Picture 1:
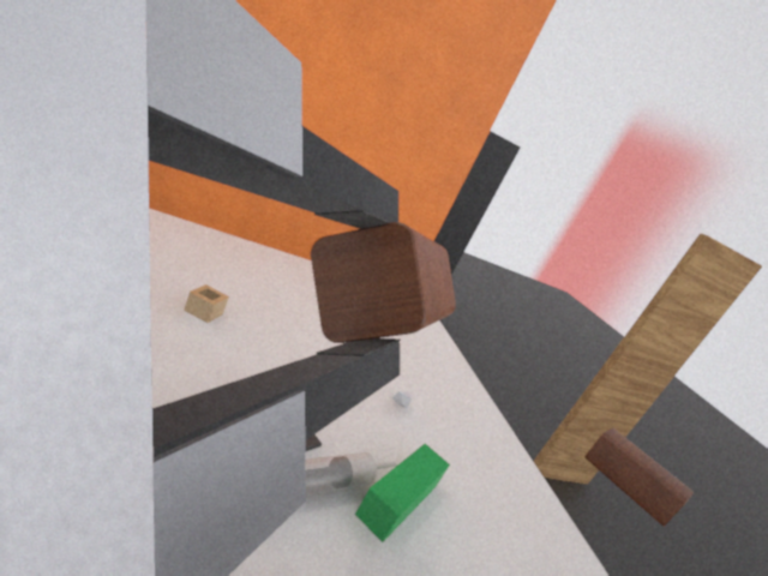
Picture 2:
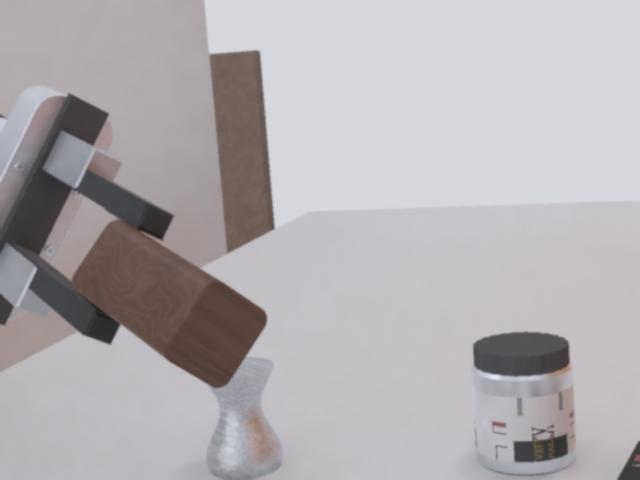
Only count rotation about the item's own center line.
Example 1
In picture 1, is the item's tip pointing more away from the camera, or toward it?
away

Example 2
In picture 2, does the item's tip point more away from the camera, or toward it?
toward

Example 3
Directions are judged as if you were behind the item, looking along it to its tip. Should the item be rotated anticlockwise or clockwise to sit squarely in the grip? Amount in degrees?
clockwise, 9 degrees
